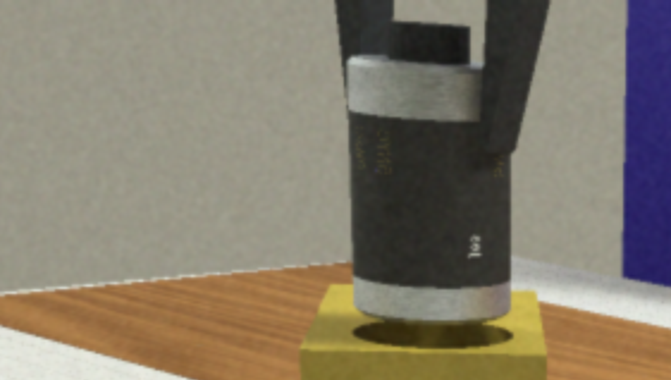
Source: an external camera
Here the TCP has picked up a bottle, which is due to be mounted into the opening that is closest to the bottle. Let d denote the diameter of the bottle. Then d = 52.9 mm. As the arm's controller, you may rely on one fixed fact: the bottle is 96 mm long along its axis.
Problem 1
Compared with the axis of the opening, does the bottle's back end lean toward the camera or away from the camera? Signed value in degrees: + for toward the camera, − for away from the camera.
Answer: 0

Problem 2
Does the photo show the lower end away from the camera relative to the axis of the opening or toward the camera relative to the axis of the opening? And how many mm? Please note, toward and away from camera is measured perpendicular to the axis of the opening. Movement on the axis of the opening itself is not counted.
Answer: Can't tell exactly from this view: somewhere between 4.0 mm toward and 15.0 mm away. I'd look again from closer, or from another side.

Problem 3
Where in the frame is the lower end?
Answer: (433, 311)

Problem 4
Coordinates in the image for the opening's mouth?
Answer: (433, 333)

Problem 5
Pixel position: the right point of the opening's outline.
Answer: (513, 335)

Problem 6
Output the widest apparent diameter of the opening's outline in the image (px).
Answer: 161 px

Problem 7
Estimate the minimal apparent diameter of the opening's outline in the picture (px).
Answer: 30 px

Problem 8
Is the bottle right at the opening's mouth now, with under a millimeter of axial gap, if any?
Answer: no

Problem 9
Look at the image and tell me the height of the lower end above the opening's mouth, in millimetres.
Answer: 7.7 mm

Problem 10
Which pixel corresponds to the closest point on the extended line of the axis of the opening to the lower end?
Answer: (433, 311)

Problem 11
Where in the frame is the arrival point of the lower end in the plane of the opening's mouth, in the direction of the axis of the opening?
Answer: (433, 333)

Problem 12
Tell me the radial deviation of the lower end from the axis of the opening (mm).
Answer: 0.0 mm
